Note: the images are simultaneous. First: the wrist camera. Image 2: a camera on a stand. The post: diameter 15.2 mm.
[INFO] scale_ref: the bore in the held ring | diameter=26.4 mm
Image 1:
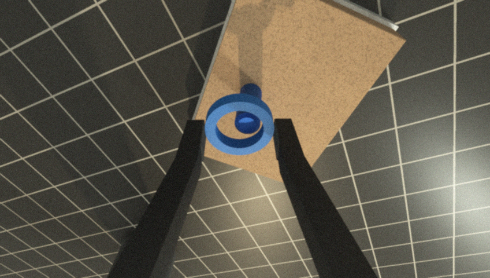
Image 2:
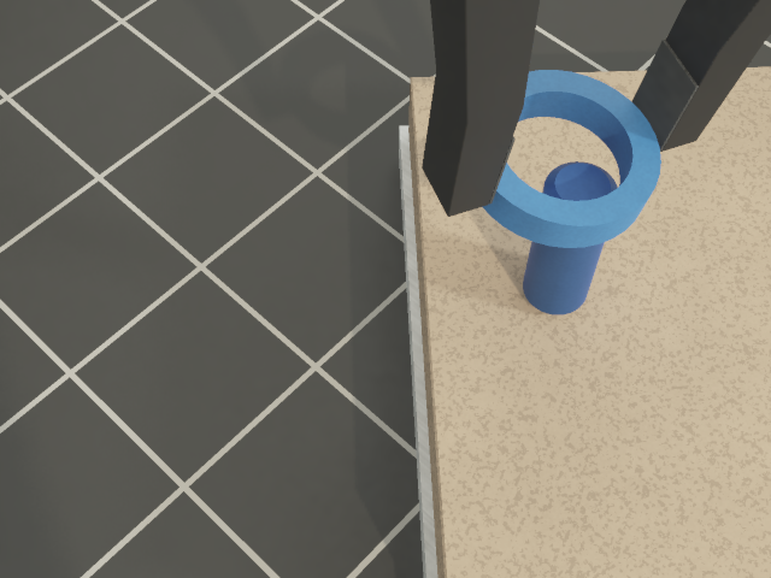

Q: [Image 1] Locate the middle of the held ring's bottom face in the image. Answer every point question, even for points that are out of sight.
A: [239, 121]
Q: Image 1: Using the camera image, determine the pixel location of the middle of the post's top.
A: [247, 125]
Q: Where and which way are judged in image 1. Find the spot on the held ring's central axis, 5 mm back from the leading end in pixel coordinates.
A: [239, 127]
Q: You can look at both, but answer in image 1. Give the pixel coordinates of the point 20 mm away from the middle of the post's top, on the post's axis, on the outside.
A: [244, 147]
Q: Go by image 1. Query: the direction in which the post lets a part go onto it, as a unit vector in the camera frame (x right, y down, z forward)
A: [0.07, -0.60, 0.80]
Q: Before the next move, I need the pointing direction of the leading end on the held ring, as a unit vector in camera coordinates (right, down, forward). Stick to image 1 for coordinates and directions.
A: [-0.03, -0.66, 0.75]
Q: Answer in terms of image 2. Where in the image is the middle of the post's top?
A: [582, 185]
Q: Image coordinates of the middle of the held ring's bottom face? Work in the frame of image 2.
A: [555, 168]
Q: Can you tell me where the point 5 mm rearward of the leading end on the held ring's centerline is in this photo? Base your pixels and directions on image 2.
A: [562, 153]
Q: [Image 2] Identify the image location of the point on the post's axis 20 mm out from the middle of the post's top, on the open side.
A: [600, 119]
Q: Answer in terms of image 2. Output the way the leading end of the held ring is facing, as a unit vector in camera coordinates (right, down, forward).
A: [-0.12, 0.49, 0.86]
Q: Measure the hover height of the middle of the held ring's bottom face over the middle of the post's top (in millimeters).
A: 2.4 mm
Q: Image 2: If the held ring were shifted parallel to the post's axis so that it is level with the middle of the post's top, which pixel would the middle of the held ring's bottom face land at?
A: [553, 176]
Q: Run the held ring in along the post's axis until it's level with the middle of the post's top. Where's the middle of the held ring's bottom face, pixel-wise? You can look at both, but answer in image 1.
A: [239, 119]
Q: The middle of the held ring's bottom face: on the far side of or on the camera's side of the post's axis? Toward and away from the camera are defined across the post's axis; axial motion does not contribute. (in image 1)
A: Camera's side
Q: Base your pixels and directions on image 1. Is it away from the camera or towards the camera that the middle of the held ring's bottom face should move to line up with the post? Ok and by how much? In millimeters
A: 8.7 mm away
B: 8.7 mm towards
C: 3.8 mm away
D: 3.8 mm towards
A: C
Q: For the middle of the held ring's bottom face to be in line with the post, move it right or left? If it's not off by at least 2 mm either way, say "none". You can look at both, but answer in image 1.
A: Right
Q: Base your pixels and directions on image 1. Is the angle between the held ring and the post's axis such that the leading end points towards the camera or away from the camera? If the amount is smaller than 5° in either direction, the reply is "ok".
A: ok
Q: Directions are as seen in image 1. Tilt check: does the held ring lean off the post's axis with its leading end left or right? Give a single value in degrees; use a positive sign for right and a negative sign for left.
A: -6
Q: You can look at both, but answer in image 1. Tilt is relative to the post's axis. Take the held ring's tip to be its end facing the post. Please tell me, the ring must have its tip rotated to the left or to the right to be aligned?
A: To the right.
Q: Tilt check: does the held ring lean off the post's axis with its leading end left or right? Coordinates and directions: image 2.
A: Left
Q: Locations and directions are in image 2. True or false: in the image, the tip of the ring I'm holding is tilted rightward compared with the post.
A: False
